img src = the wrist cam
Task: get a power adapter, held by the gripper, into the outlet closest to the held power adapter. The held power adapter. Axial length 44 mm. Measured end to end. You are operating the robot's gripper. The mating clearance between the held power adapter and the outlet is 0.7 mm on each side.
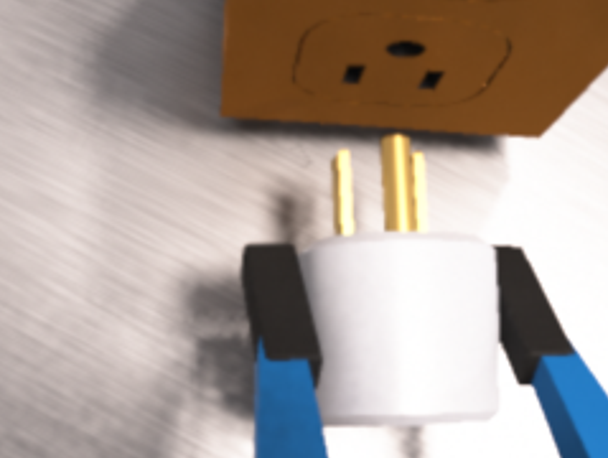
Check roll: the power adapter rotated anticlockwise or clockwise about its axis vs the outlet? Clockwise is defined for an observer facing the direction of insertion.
Clockwise
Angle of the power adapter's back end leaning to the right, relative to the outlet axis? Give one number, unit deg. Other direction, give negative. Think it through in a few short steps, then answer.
Tip at (384, 147)
30 mm back along its center line: (393, 333)
If it were straight, that would be at (382, 331)
The difference has a component of 10.8 px to the right
At about 6.36 px/mm, that's 10.8 / 6.36 = 1.7 mm
Its back end leans asin(1.7 / 30) = 3° that way, so its tip points to the left
Answer: +3
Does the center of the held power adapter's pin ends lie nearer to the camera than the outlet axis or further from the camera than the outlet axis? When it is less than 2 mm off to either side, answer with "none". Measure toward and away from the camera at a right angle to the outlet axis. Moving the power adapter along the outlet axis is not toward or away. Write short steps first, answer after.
Tip at (384, 147), outlet at (398, 64)
Gap along the axis ≈ 10.1 mm
Pushed straight in, it lands at (383, 89)
Its miss has a component of 24.5 px further from the camera
Scale that way ≈ 2.43 px/mm
Offset = 24.5 / 2.43 = 10.1 mm
Answer: Further
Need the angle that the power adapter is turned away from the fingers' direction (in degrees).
44
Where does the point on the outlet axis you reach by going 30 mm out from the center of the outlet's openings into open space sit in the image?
(399, 253)
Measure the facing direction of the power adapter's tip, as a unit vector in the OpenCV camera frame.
[0.00, -0.99, 0.12]
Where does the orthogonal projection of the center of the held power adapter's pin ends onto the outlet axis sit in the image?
(399, 125)
